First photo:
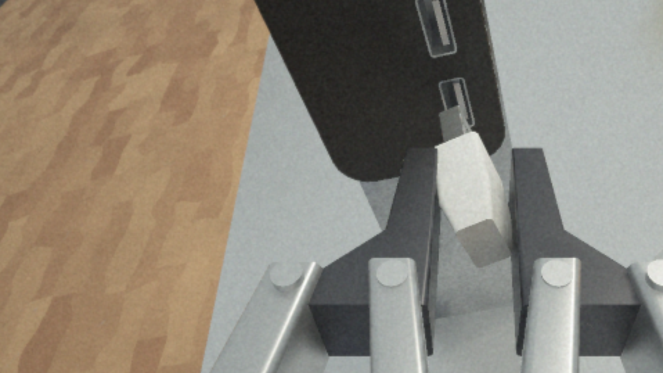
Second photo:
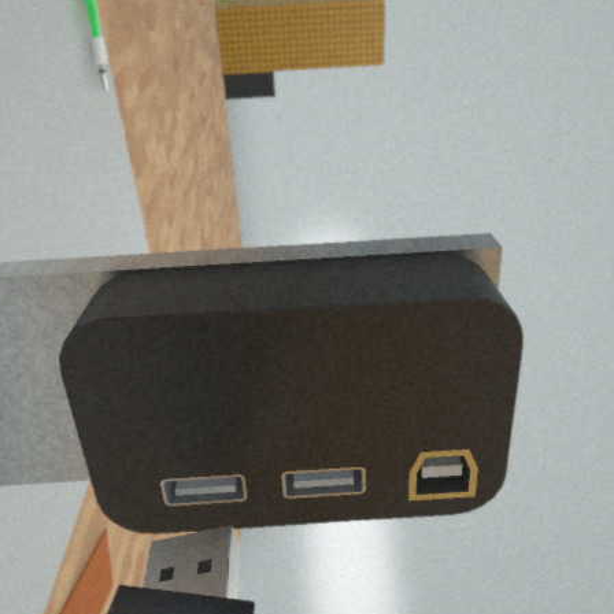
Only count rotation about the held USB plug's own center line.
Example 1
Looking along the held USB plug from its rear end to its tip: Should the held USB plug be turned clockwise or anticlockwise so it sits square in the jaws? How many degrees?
Clockwise, 22°

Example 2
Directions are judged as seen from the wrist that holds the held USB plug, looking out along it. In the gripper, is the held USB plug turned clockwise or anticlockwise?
Anticlockwise
